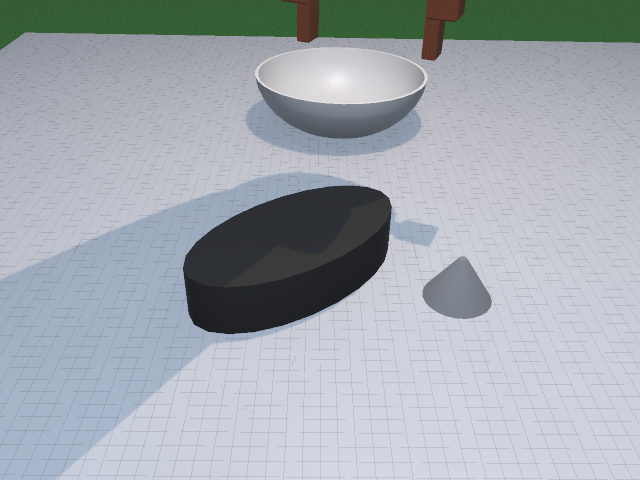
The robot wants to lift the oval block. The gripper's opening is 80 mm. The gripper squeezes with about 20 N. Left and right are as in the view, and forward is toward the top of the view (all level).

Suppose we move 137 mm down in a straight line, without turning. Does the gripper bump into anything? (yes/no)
yes
